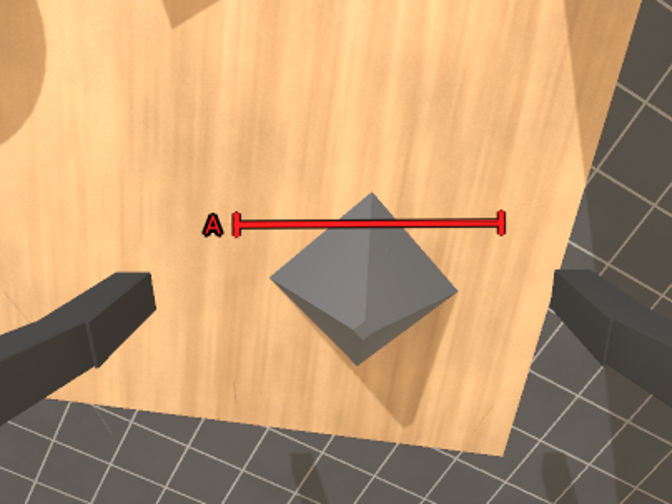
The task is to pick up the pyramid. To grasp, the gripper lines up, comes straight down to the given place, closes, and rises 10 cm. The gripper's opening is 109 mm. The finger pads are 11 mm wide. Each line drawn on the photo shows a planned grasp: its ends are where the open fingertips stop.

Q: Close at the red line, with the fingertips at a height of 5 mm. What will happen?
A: It slips out of the fingers as they lift.
